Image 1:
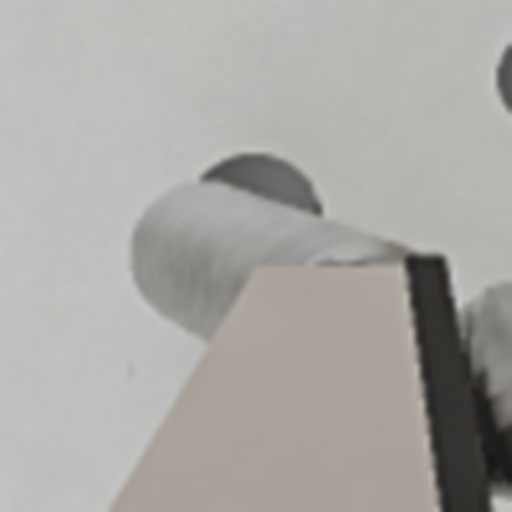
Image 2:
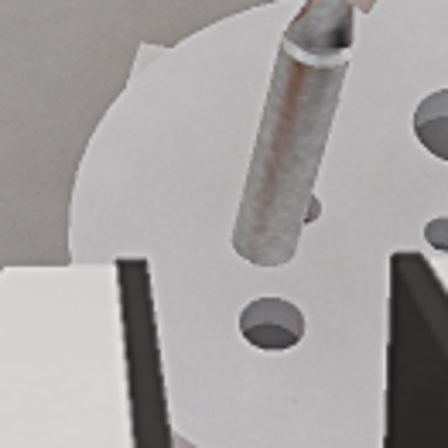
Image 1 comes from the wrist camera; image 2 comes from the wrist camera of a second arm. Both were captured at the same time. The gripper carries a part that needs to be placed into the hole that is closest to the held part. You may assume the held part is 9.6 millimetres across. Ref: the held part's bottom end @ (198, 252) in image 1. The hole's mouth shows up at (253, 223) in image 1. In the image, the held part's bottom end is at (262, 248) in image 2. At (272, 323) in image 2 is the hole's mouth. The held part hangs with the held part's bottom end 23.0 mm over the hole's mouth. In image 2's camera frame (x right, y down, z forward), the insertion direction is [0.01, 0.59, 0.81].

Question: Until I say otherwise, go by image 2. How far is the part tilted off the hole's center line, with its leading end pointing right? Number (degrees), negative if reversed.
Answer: -6
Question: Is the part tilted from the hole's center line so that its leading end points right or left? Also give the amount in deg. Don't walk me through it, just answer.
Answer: 6 degrees left
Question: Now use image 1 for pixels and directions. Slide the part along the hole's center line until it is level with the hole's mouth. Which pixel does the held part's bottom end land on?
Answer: (195, 214)
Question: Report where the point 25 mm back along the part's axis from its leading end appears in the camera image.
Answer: (302, 301)
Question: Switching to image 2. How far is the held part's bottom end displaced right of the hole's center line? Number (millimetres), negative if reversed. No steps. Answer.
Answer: -2.8
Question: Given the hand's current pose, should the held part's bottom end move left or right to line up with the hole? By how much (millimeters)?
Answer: 2.8 mm right
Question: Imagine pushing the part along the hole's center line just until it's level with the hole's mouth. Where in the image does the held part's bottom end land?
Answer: (252, 338)
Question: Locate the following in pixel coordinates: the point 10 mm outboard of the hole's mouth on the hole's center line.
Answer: (277, 285)
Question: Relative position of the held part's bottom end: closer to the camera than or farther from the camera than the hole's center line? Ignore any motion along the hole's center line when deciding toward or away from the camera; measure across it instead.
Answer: closer
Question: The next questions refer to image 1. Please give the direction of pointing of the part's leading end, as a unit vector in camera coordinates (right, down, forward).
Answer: [-0.27, -0.13, 0.95]
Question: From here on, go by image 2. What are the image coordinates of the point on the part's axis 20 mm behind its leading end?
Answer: (290, 143)
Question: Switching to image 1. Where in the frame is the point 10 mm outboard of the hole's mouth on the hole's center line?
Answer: (258, 238)
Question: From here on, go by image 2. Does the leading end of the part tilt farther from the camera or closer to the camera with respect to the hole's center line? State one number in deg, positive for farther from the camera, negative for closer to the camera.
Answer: -11
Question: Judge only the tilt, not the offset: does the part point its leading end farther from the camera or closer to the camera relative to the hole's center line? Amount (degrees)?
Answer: 11 degrees closer
